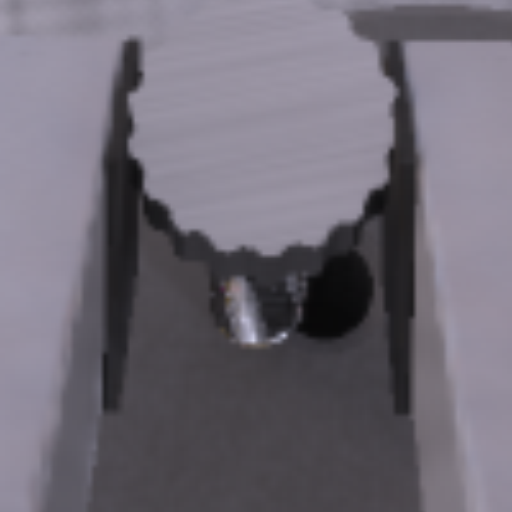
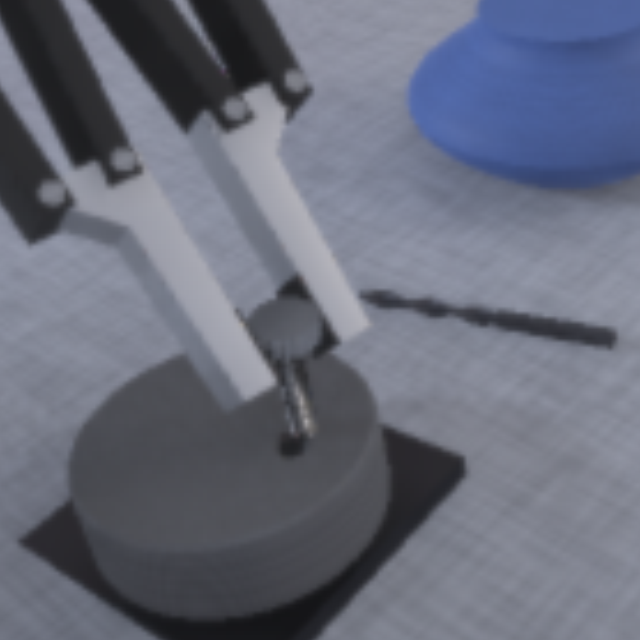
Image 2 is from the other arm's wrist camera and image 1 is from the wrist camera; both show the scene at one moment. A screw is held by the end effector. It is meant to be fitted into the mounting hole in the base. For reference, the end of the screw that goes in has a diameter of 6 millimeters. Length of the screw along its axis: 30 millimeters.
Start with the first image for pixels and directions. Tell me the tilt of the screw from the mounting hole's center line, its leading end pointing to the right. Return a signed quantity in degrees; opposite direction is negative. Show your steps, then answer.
Leading end at (256, 300)
20 mm back along its center line: (260, 184)
If it were straight, that would be at (257, 208)
The difference has a component of 2.8 px to the right
At about 18.01 px/mm, that's 2.8 / 18.01 = 0.2 mm
Its rear end leans asin(0.2 / 20) = 1° that way, so its leading end points to the left
=> -1

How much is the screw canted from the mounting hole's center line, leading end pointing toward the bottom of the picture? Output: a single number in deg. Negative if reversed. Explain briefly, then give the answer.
Leading end at (256, 300)
20 mm back along its center line: (260, 184)
If it were straight, that would be at (257, 208)
The difference has a component of 24.1 px toward the top of the picture
At about 18.36 px/mm, that's 24.1 / 18.36 = 1.3 mm
Its rear end leans asin(1.3 / 20) = 4° that way, so its leading end points toward the bottom of the picture
=> 4

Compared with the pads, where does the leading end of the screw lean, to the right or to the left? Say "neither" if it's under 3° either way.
neither
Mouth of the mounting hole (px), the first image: (324, 283)
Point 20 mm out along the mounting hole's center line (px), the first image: (334, 189)
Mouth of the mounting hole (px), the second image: (291, 443)
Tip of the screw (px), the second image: (304, 429)
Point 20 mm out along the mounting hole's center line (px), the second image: (273, 367)
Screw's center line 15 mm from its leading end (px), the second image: (293, 375)
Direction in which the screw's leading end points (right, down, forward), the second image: [0.12, 0.79, 0.60]
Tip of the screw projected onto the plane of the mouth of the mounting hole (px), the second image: (304, 430)
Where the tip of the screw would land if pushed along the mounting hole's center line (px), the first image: (256, 301)

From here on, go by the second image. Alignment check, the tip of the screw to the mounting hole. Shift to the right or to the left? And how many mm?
3.2 mm left

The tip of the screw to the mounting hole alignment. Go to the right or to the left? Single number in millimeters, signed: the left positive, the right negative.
3.2

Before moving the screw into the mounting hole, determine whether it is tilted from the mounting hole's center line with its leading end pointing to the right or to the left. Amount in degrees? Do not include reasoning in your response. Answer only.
1° left

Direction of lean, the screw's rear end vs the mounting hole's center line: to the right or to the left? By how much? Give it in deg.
1° right
